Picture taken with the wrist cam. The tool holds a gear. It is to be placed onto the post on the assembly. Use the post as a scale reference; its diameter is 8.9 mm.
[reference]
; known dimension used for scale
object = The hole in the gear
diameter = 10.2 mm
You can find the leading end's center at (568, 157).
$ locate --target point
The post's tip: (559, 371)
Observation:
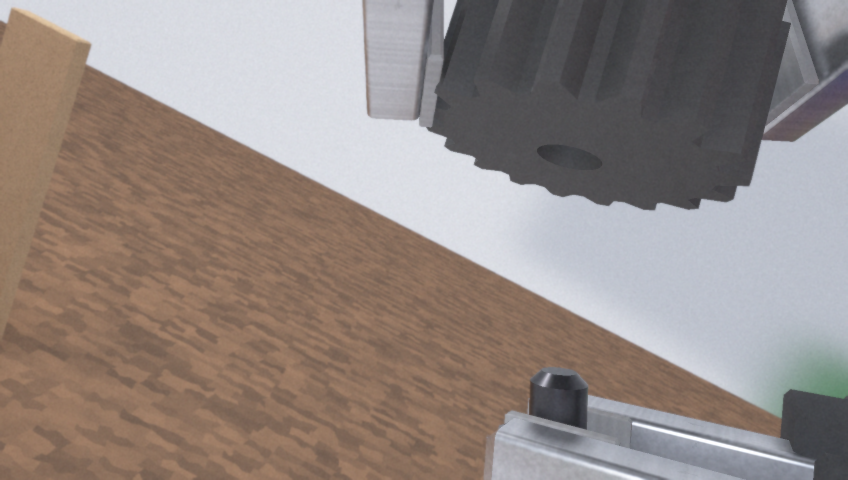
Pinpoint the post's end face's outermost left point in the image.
(541, 369)
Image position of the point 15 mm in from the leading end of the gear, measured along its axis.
(594, 70)
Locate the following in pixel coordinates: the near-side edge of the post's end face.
(558, 374)
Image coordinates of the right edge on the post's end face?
(576, 372)
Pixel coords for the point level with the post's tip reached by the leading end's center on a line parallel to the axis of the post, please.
(562, 373)
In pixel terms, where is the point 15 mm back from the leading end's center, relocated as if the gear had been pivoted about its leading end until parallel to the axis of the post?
(571, 63)
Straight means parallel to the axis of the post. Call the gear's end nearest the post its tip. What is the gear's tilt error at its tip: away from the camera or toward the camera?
The tip is off by 8.7° toward the camera.
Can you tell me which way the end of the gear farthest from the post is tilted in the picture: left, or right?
Right
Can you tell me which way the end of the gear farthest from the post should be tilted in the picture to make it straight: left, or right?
Left
